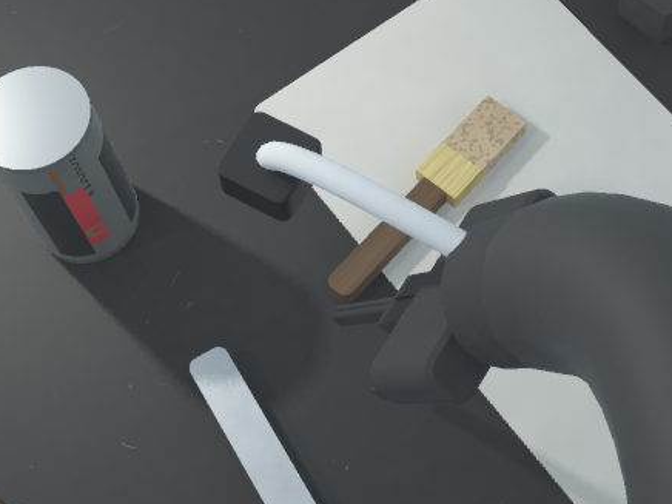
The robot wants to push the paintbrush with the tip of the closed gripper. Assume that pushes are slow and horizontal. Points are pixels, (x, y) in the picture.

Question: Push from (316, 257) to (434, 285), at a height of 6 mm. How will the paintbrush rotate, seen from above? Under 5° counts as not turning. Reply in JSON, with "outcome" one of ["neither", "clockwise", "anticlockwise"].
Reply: {"outcome": "anticlockwise"}
